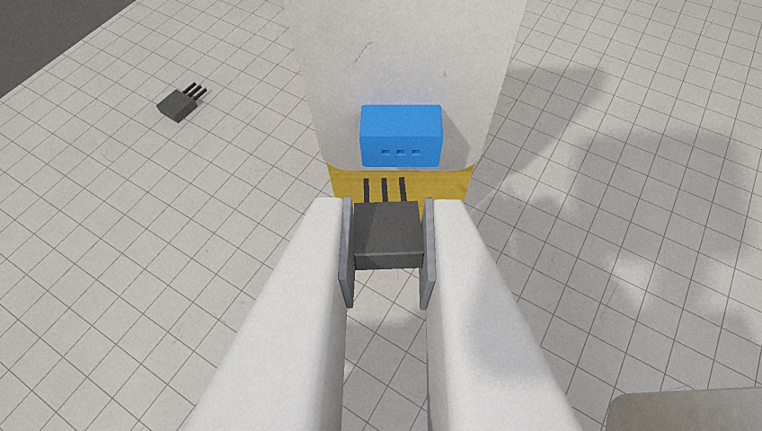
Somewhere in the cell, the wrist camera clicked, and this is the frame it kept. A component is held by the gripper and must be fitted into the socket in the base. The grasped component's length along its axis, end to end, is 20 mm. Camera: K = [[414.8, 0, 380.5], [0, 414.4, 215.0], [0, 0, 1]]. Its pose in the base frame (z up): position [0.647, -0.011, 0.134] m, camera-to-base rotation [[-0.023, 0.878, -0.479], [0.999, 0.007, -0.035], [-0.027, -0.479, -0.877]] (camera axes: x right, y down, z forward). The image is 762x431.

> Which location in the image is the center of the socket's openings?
(400, 152)

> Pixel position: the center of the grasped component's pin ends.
(383, 179)

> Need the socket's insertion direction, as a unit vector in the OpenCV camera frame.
[0.02, -0.88, 0.48]

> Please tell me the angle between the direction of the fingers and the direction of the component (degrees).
15°

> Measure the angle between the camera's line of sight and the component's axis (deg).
42°

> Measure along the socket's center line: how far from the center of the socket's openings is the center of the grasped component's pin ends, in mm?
12.9 mm

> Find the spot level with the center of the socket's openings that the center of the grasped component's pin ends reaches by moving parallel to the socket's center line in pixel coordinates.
(385, 129)

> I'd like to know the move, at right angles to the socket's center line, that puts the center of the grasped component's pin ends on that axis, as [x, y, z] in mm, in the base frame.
[0.0, 3.5, -8.2]

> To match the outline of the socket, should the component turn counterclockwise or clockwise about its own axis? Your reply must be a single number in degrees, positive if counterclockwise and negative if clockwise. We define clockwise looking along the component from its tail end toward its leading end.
1

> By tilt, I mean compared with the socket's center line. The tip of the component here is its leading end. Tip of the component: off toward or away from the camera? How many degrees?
Away, 15°

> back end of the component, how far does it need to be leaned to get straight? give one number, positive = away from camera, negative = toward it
+15°

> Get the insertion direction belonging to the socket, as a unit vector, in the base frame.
[-1.00, 0.00, 0.00]

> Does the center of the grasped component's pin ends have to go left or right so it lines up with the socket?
right

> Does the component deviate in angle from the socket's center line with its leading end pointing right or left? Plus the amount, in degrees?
left, 4°

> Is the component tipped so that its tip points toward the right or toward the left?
Its tip points toward the left.

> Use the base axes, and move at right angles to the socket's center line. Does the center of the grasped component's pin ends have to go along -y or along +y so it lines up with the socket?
+y

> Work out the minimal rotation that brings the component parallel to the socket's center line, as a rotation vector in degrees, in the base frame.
[0, 15, -4]

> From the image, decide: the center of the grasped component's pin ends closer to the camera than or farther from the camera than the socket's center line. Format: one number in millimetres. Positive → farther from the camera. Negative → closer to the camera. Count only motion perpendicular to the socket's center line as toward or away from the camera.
-8.1

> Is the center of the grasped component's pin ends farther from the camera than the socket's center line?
no
